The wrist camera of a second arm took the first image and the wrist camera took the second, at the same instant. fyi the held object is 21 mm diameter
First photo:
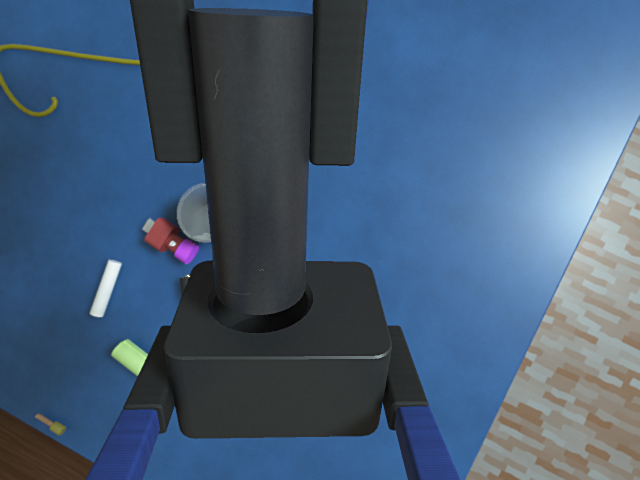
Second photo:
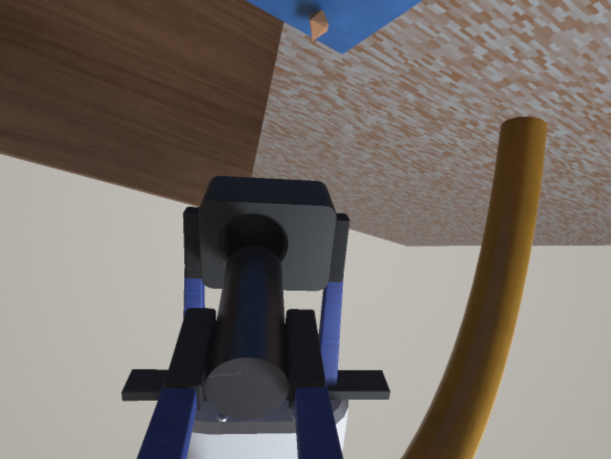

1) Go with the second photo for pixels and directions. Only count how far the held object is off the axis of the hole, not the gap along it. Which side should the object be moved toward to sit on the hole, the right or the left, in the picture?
left
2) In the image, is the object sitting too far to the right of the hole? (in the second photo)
Yes
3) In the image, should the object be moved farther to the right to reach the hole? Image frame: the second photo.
No
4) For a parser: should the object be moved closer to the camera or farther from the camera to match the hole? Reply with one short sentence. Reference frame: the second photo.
It should be moved closer to the camera.
